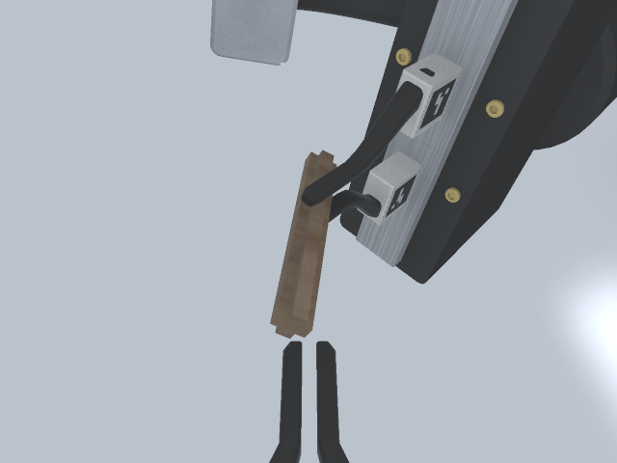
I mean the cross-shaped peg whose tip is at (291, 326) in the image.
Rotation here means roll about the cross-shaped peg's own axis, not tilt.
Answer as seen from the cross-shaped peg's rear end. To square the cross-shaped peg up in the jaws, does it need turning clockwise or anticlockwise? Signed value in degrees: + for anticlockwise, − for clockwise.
-18
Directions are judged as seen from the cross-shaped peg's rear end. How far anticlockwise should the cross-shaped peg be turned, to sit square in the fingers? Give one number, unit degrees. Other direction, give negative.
-18
